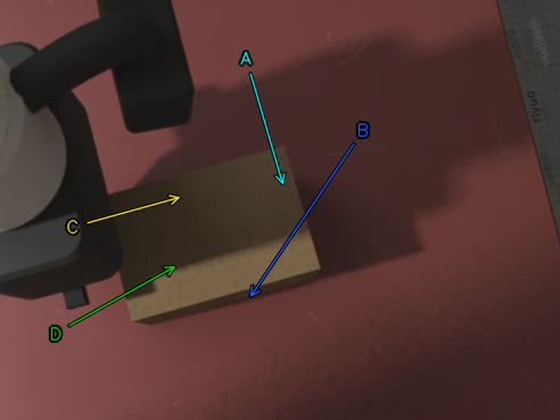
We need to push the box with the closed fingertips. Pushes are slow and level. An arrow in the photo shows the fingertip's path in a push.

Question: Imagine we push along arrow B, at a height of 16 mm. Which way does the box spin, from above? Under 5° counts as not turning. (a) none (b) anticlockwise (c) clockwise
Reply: c
